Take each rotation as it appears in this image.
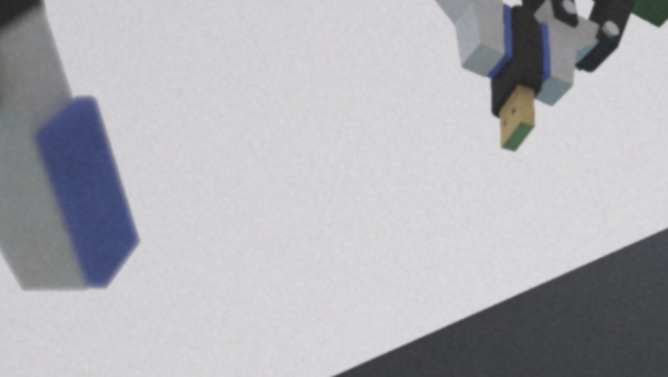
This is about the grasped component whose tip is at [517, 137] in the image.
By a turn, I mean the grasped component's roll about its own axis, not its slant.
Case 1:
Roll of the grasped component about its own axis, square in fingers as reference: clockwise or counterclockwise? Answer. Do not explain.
counterclockwise
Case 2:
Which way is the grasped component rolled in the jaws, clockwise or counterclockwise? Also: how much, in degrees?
6.8° counterclockwise
